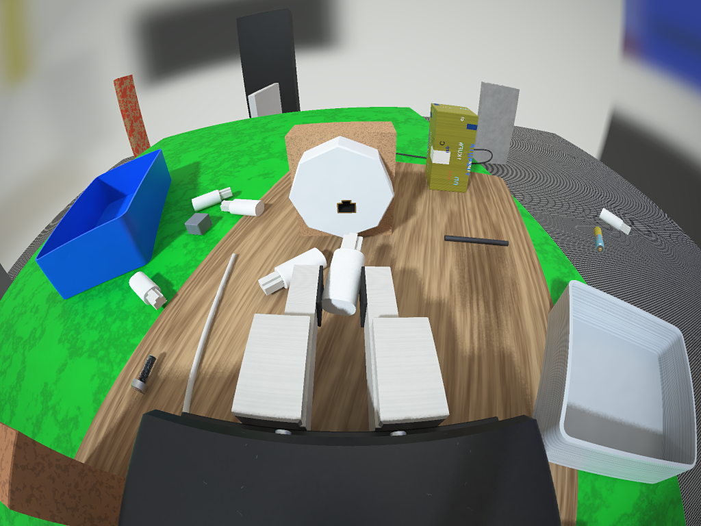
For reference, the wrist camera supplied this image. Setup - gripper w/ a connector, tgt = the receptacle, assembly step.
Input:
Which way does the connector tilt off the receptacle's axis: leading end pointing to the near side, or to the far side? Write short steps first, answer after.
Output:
Leading end at (353, 239)
50 mm back along its center line: (338, 307)
If it were straight, that would be at (351, 302)
The difference has a component of 6.6 px to the far side
At about 1.27 px/mm, that's 6.6 / 1.27 = 5.2 mm
Its rear end leans asin(5.2 / 50) = 6° that way, so its leading end points to the near side
Answer: near side
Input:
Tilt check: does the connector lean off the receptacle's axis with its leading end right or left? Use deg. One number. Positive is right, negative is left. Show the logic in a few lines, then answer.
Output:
Leading end at (353, 239)
50 mm back along its center line: (338, 307)
If it were straight, that would be at (351, 302)
The difference has a component of 12.9 px left
At about 2.03 px/mm, that's 12.9 / 2.03 = 6.4 mm
Its rear end leans asin(6.4 / 50) = 7° that way, so its leading end points right
Answer: 7
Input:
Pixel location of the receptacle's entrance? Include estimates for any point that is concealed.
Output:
(346, 208)
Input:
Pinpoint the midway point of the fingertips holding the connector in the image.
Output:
(341, 278)
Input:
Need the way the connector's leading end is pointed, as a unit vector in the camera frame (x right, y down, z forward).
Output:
[0.16, -0.73, 0.67]
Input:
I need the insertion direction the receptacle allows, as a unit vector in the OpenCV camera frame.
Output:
[0.03, -0.66, 0.75]
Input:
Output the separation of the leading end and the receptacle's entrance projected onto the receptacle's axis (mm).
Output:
37.8
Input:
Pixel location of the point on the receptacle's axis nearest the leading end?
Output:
(344, 239)
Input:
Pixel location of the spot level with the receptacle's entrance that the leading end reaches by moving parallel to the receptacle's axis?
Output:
(354, 207)
